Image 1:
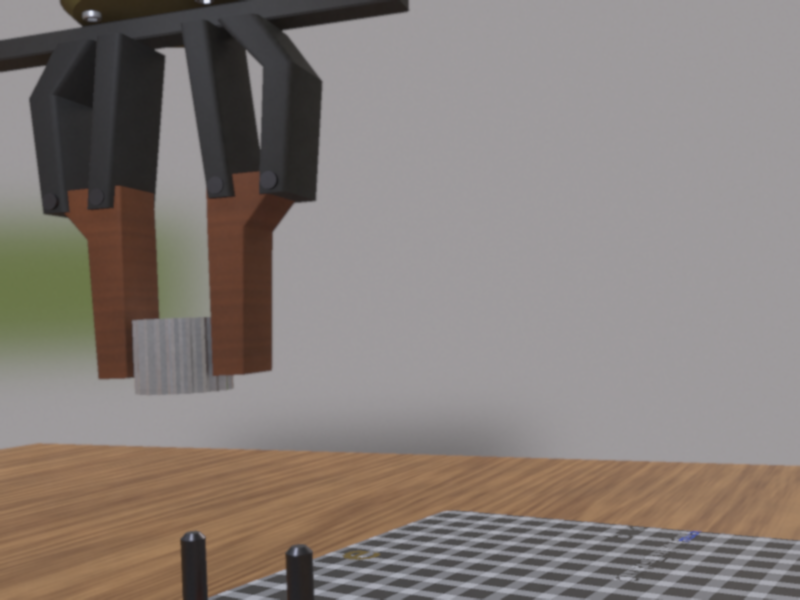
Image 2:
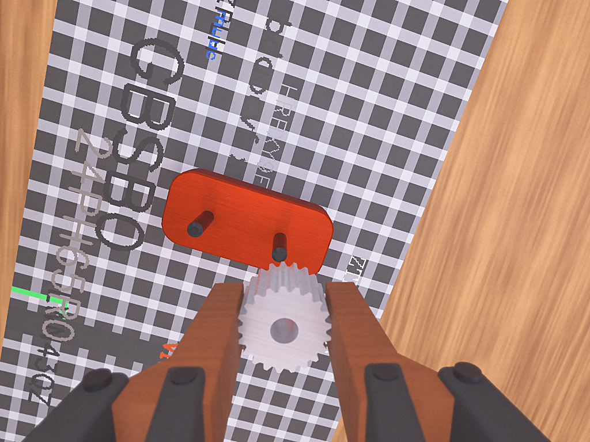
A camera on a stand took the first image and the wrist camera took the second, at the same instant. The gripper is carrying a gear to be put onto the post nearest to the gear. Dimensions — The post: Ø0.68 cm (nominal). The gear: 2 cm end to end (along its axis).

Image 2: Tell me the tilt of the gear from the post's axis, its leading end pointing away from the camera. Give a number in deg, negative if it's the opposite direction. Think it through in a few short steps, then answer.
If it were straight, the gear would be seen about 25° from end-on
It's seen about 25° from end-on
Its back end leans 25 - 25 = 0°
Final answer: 0
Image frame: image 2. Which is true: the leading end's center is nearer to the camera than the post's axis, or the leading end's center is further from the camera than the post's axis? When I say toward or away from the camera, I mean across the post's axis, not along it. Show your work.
Image 2: leading end at (284, 299), post at (279, 256)
Image 1: leading end at (184, 391), post at (192, 532)
Let g be the gap along the axis, d the offset away from image 2's camera, and s the offset to the right in image 2
s ≈ 2.1 mm
In image 2 it looks 14.2 mm out along the axis: 0.32 g + 0.95 d - 0.02 s = 14.2
In image 1 it looks 37.7 mm out along the axis: 0.98 g + 0.17 d + 0.11 s = 37.7
Solving: g = 37.8 mm, d = 2.2 mm
Final answer: Further
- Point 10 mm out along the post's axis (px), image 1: (191, 495)
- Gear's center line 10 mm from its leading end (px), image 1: (183, 354)
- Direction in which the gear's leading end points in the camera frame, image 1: [0.05, 1.00, -0.03]
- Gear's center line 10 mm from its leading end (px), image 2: (284, 313)
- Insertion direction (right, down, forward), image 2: [-0.03, -0.22, 0.97]
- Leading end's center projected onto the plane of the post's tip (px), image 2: (284, 261)
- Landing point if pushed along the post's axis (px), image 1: (190, 530)
